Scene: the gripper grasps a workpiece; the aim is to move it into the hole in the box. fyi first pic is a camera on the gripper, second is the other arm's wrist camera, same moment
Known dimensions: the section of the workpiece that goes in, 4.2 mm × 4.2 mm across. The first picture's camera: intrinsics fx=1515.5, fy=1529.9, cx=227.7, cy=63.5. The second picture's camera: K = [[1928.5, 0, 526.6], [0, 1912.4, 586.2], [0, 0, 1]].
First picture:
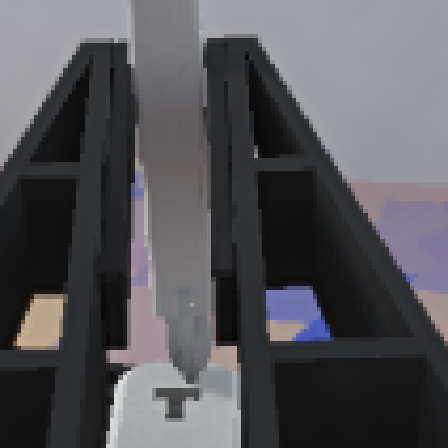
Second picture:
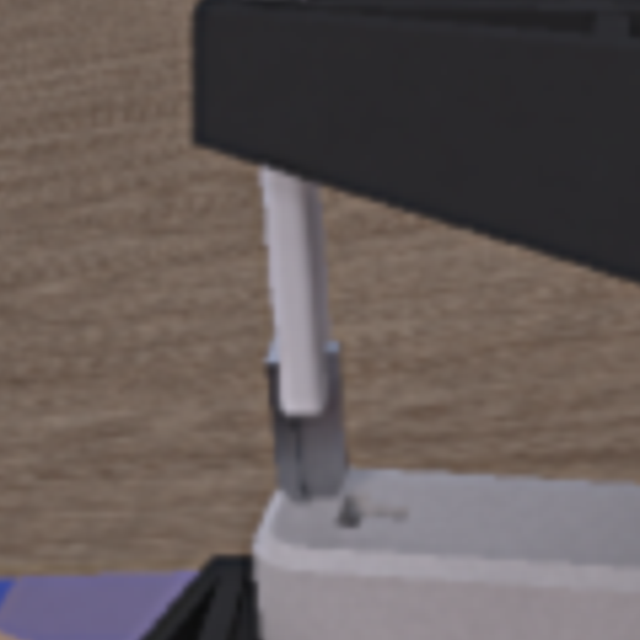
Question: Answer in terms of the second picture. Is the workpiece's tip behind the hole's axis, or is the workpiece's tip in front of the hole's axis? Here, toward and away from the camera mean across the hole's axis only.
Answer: behind
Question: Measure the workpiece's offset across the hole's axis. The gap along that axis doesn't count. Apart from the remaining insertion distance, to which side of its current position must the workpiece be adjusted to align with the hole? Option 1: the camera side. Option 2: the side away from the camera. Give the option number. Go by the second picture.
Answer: 1
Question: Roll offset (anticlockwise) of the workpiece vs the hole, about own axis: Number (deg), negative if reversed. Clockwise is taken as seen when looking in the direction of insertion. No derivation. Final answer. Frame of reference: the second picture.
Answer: +3.8
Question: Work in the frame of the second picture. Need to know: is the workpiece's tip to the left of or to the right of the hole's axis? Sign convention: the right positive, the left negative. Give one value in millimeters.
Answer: -3.6
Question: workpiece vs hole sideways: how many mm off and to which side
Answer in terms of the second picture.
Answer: 3.6 mm, left
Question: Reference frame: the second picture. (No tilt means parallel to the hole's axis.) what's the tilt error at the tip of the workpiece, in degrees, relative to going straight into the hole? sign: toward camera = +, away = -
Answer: -2.4°
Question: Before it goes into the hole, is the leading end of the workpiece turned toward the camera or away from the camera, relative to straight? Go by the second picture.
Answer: away
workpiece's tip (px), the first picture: (191, 375)
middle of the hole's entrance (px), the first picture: (175, 404)
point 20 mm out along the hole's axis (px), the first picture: (170, 222)
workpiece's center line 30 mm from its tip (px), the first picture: (170, 98)
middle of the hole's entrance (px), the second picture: (374, 511)
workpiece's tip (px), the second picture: (317, 495)
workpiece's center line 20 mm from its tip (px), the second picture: (293, 211)
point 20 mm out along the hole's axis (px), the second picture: (360, 220)
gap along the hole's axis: 0.2 mm
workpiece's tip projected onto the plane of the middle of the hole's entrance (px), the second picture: (317, 497)
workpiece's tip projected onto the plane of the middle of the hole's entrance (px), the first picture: (191, 377)
